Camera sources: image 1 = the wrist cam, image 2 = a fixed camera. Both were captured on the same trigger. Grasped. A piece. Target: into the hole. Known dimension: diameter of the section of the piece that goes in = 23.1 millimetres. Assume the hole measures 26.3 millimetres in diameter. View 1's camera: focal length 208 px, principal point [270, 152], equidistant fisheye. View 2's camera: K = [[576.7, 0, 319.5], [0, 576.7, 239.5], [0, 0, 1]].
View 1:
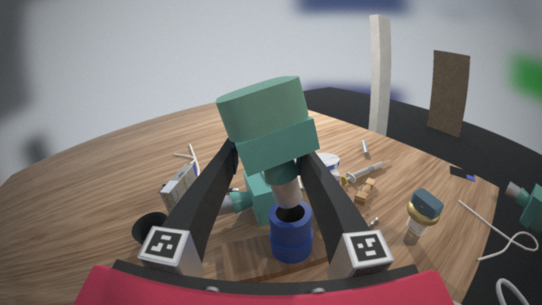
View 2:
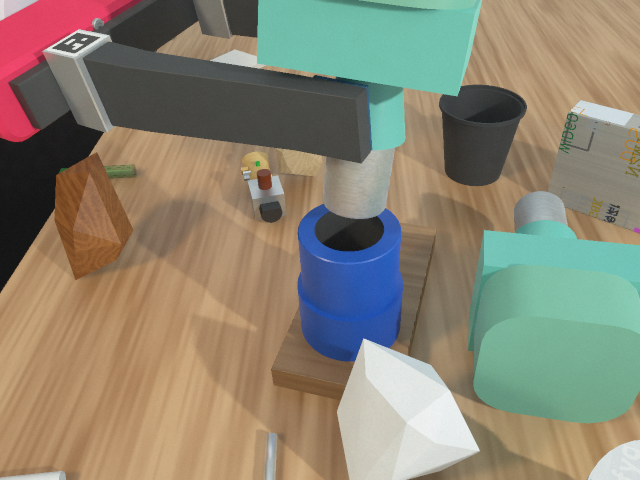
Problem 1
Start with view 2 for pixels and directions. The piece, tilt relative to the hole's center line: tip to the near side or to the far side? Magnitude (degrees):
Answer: 9° to the near side
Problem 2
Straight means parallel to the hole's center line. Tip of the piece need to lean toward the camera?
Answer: No
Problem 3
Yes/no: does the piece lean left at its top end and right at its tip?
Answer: no
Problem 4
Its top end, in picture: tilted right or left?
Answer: right
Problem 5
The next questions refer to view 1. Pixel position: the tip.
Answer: [289, 200]
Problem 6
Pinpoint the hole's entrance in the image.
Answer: [290, 212]
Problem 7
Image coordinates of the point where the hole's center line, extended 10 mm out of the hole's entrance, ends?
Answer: [289, 203]
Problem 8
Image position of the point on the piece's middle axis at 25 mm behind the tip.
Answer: [282, 176]
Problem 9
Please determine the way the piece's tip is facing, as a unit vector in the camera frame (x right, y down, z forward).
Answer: [0.28, 0.87, 0.40]
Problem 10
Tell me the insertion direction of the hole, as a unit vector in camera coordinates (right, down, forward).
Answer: [0.09, 0.89, 0.44]
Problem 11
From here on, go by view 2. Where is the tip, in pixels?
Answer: [353, 204]
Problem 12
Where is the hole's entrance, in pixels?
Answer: [349, 228]
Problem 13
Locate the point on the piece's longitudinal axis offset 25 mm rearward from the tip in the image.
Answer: [362, 138]
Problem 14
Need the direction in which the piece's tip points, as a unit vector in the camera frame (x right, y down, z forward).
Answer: [-0.08, 0.85, 0.52]
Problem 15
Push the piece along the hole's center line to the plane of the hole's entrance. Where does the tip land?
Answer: [353, 230]
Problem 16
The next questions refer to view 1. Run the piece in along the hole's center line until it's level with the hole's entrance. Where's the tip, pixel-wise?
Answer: [290, 210]
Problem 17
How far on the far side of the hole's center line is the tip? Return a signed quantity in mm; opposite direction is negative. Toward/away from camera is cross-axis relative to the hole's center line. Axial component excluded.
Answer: 2.1
